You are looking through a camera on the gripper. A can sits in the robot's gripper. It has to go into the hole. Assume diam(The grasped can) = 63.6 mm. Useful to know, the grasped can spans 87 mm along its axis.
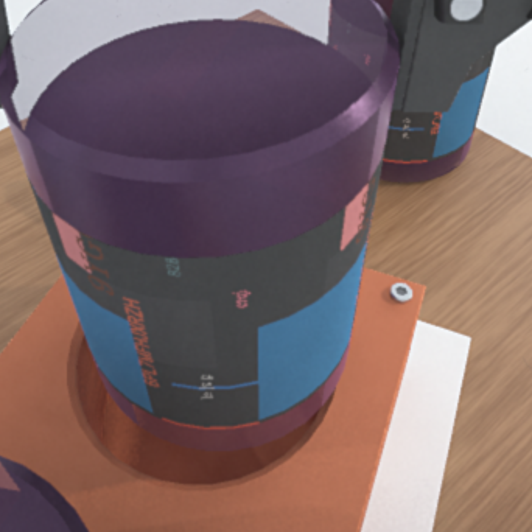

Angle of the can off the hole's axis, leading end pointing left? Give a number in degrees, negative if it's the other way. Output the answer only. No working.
+1
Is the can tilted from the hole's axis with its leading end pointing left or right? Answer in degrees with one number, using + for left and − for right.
+1
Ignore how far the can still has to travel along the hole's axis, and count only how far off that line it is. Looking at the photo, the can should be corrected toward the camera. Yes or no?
Yes
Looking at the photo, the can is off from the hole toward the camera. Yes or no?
No
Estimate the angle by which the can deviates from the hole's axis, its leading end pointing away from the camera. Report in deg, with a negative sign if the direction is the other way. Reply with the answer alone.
+1
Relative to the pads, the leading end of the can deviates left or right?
Right
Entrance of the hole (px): (201, 347)
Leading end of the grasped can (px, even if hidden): (220, 325)
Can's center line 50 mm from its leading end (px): (208, 189)
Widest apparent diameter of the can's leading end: 237 px
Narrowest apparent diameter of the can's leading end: 210 px
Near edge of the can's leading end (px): (238, 444)
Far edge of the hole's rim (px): (189, 249)
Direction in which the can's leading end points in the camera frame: [0.06, 0.73, 0.69]
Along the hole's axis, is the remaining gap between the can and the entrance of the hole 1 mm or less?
No
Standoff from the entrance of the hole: 5.2 mm
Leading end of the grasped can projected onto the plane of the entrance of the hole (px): (222, 337)
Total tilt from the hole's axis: 2°
